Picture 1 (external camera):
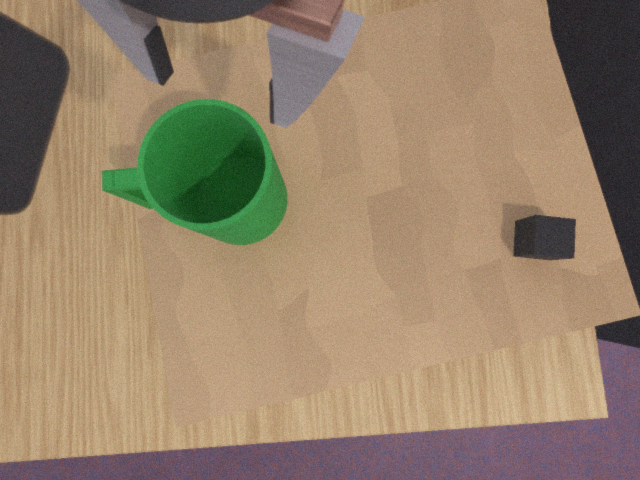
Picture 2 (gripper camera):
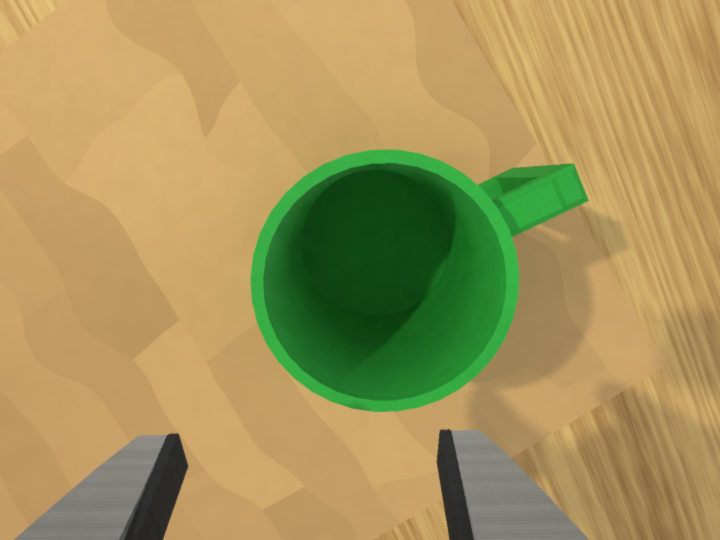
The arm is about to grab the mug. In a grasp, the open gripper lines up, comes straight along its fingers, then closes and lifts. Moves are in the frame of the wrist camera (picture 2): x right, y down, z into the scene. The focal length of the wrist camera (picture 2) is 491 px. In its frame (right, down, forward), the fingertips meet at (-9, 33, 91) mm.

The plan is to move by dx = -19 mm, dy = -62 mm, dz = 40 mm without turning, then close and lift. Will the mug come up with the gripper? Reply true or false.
false
